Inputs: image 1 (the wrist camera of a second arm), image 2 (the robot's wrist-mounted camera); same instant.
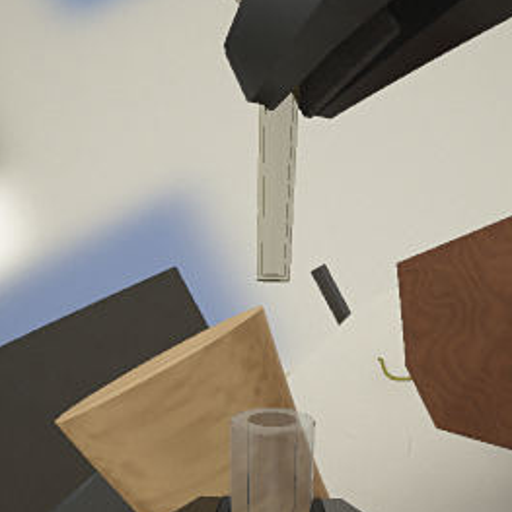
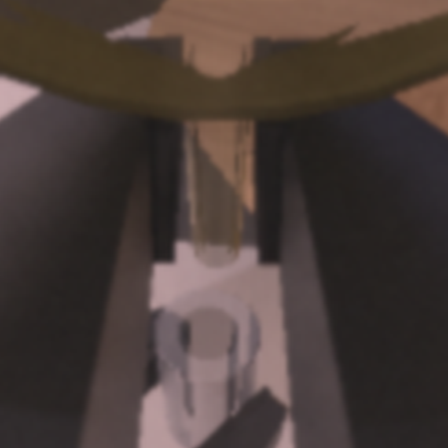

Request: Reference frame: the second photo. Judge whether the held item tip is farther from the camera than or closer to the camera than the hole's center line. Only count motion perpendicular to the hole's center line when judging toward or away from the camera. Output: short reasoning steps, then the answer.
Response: The second photo: tip at [216, 248], hole at [208, 333]
The first photo: tip at [273, 280], hole at [272, 419]
Let g be the gap along the axis, d the offset away from the second photo's camera, and s the offset to the right in the second photo
s ≈ 1.1 mm
In the second photo it looks 9.8 mm out along the axis: 0.38 g + 0.93 d - 0.01 s = 9.8
In the first photo it looks 21.3 mm out along the axis: 0.95 g + 0.22 d + 0.21 s = 21.3
Solving: g = 21.8 mm, d = 1.6 mm
=> Farther
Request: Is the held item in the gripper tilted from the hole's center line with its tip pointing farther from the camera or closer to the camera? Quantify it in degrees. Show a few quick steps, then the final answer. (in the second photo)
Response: If it were straight, the held item would be seen about 26° from end-on
It's seen about 26° from end-on
Its back end leans 26 - 26 = 0°
=> 0°
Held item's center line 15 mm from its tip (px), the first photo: [276, 184]
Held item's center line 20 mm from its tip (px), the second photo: [216, 163]
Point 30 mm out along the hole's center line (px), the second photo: [206, 229]
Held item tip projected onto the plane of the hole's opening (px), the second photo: [216, 321]
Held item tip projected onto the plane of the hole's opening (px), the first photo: [270, 415]
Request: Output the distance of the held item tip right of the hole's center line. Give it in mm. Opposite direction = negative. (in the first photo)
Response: -0.4
